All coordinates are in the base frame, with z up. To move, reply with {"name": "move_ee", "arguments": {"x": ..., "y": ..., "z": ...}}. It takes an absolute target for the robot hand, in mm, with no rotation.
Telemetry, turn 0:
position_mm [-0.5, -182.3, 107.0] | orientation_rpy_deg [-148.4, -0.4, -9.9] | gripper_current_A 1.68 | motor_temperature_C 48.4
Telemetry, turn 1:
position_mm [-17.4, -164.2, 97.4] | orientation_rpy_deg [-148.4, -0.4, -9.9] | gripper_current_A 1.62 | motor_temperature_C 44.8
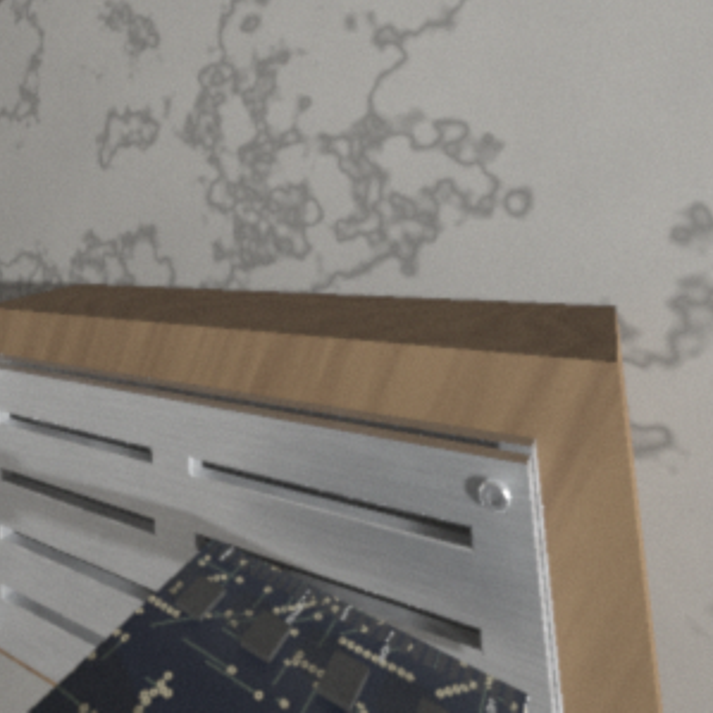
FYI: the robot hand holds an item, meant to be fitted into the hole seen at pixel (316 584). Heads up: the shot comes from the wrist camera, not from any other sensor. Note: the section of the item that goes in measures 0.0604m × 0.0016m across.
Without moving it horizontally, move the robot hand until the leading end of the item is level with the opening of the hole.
{"name": "move_ee", "arguments": {"x": -17.4, "y": -164.2, "z": 92.4}}
